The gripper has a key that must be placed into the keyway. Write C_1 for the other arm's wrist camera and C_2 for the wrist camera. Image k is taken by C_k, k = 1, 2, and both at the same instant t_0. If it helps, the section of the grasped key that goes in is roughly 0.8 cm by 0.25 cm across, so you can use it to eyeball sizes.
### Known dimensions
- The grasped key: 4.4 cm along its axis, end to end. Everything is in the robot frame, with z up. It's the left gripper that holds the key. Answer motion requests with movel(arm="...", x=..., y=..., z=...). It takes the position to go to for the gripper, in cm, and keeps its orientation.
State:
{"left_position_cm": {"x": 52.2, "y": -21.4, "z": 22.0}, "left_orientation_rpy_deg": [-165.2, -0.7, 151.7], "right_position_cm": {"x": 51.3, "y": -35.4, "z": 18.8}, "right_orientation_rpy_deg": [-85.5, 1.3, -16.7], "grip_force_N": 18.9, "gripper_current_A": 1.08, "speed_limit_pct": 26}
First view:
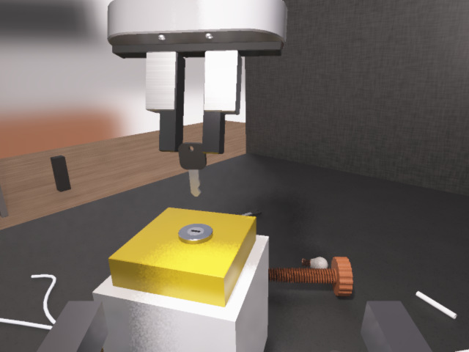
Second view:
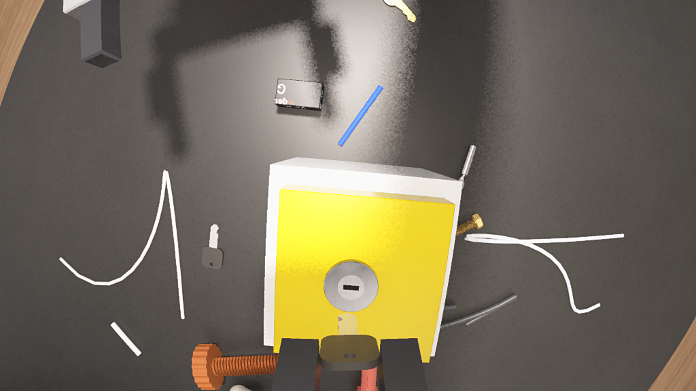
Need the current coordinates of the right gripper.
{"x": 51.3, "y": -35.4, "z": 18.8}
